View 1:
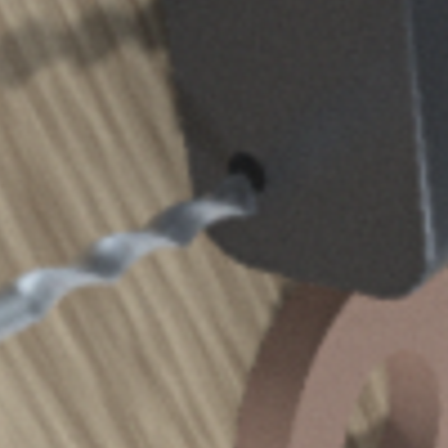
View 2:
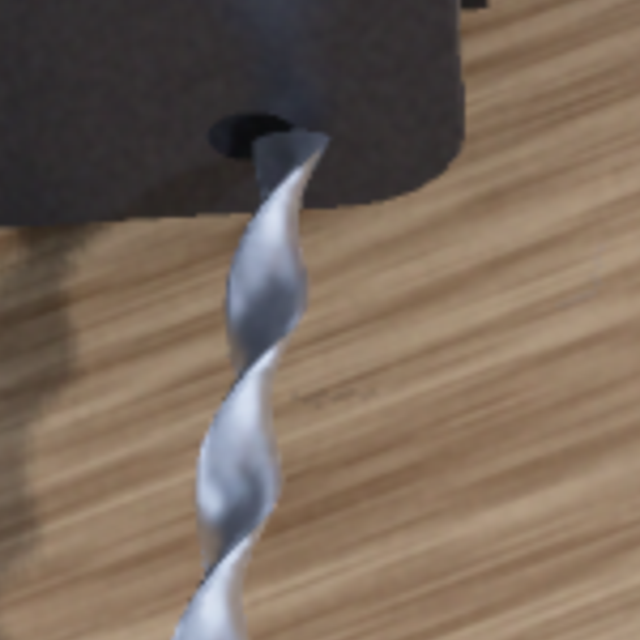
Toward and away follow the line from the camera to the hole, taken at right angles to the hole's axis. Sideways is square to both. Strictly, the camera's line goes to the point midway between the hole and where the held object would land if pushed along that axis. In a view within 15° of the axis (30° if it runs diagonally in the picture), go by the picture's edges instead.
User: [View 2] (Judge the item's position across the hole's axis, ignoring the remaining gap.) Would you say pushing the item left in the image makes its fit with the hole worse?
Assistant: No
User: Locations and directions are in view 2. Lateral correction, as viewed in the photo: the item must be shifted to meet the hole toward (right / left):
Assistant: Left
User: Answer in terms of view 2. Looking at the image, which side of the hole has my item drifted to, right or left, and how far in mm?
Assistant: Right, 2.2 mm
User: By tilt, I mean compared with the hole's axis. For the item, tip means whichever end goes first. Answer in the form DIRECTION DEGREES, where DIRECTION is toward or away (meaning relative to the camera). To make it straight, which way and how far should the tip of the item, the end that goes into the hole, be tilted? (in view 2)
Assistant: toward 2
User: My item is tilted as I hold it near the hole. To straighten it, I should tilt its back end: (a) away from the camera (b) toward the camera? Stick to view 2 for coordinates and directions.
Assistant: a
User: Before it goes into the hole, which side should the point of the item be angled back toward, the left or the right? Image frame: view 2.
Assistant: It should be angled back toward the left.
